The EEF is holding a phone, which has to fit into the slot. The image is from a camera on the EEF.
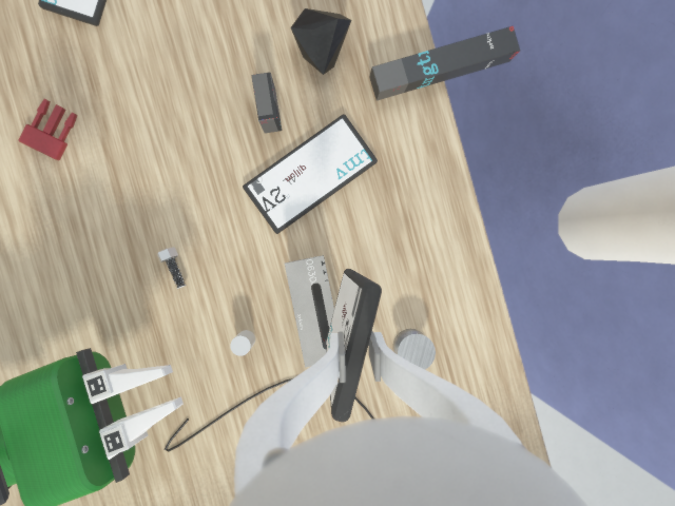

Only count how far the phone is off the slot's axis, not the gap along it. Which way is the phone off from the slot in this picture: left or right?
right

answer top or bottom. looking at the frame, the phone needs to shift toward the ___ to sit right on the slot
bottom

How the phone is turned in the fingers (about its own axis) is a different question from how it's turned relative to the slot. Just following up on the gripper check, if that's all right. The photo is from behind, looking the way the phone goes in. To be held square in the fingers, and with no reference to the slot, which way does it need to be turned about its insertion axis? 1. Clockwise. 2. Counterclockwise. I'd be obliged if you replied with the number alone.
2

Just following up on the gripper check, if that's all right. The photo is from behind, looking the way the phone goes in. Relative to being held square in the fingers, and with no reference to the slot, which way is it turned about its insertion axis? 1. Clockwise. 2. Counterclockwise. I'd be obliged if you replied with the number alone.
1

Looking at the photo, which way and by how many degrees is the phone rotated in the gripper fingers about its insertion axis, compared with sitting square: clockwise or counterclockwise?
clockwise, 15.5°

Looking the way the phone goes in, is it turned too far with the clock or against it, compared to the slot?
With it

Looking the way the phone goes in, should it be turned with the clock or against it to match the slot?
Against it
